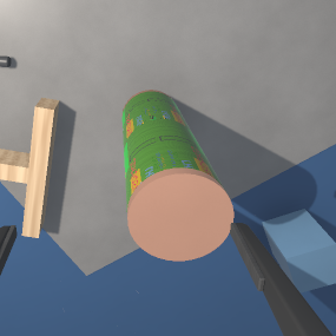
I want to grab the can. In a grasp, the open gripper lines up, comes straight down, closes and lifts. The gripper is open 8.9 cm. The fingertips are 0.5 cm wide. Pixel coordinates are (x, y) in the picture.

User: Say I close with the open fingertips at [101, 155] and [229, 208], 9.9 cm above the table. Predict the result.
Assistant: It's held firmly, and lifts cleanly.
